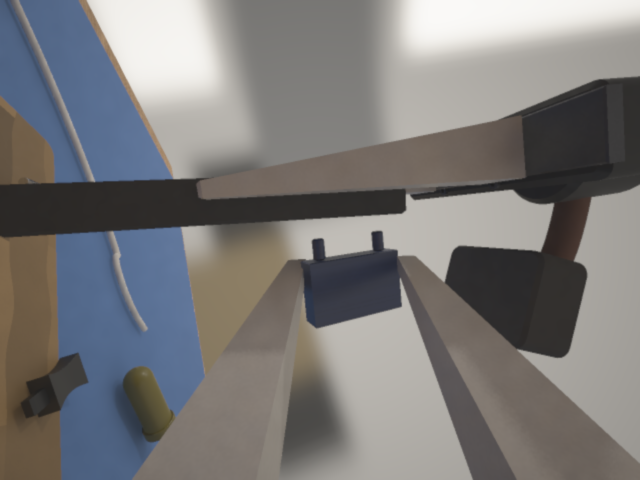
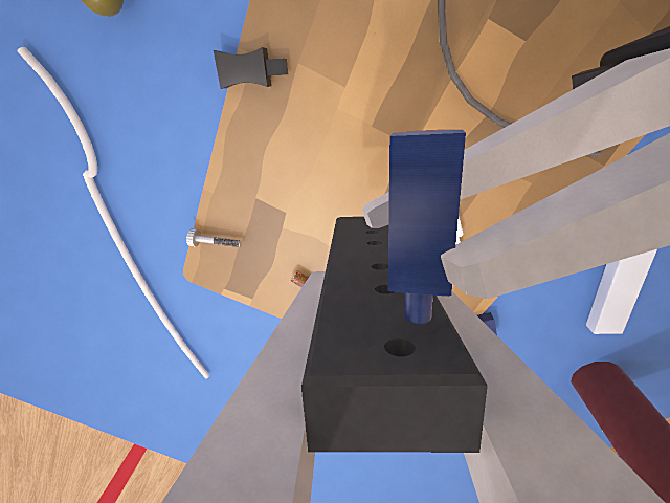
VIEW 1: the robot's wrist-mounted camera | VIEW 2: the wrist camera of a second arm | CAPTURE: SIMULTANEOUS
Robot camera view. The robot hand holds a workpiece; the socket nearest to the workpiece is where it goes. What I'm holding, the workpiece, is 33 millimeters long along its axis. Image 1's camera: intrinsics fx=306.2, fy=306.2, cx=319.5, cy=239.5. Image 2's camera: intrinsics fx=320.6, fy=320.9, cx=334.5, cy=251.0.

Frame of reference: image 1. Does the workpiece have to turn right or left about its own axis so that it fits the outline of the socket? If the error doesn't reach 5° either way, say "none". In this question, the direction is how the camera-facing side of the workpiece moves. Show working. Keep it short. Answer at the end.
Across its leading end, its midline runs from (311, 239) to (381, 230)
Matched to the socket, that would run from (309, 238) to (385, 230)
So it's rolled about 12° right
Answer: Left

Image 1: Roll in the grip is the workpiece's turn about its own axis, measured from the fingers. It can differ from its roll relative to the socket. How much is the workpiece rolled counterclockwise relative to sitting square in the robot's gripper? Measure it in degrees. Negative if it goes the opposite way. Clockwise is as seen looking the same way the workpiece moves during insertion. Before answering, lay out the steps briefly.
Across its leading end, its midline runs from (311, 239) to (381, 230)
Square in the fingers, that would run from (309, 238) to (388, 230)
So it's rolled about 26° clockwise
Answer: -26

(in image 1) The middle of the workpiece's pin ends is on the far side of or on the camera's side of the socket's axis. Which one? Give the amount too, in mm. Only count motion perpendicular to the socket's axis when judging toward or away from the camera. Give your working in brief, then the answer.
Image 1: leading end at (348, 234), socket at (341, 217)
Image 2: leading end at (419, 287), socket at (391, 313)
Let g be the gap along the axis, d the offset away from image 1's camera, and s the offset to the right in image 1
s ≈ 2.6 mm
In image 1 it looks 7.1 mm out along the axis: 1.0 g - 0.01 d = 7.1
In image 2 it looks 6.1 mm across the axis (right is positive): -0.93 d + 0.38 s = 6.1
Solving: g = 7.0 mm, d = -5.5 mm
Answer: Camera's side, 5.5 mm

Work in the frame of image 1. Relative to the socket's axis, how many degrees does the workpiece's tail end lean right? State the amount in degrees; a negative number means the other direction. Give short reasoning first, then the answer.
Leading end at (348, 234)
30 mm back along its center line: (355, 308)
If it were straight, that would be at (352, 308)
The difference has a component of 2.9 px right
At about 2.48 px/mm, that's 2.9 / 2.48 = 1.2 mm
Its tail end leans asin(1.2 / 30) = 2° that way, so its leading end points left
Answer: 2

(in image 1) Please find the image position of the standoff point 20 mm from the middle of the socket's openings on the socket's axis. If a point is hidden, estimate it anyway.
(343, 264)

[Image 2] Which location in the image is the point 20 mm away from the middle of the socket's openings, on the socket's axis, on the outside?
(391, 230)

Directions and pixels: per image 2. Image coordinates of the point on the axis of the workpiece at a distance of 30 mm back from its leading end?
(426, 145)

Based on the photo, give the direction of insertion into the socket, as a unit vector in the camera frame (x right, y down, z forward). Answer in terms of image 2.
[0.05, 0.95, 0.31]

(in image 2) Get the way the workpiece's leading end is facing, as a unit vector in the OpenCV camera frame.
[0.05, 0.94, 0.35]

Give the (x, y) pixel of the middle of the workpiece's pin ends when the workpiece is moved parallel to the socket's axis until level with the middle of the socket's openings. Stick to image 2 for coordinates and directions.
(418, 315)

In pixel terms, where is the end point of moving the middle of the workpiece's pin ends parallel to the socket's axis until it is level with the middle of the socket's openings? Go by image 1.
(347, 216)
